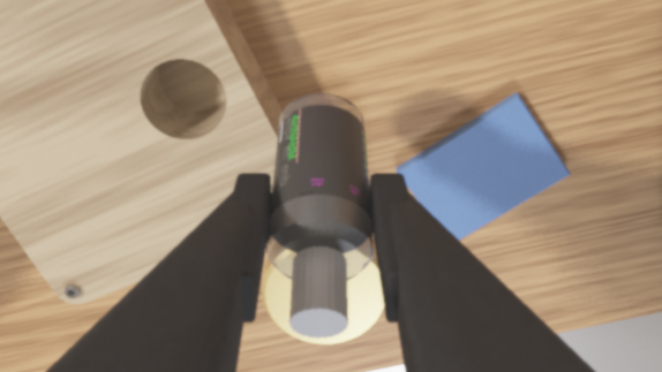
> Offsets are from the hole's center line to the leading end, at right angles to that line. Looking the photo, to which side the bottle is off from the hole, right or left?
Right
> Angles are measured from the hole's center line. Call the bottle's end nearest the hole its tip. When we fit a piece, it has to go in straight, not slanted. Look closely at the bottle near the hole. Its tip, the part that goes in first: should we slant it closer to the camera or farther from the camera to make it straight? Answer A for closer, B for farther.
B
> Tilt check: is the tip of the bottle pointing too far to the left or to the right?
left
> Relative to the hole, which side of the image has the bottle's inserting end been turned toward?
Left
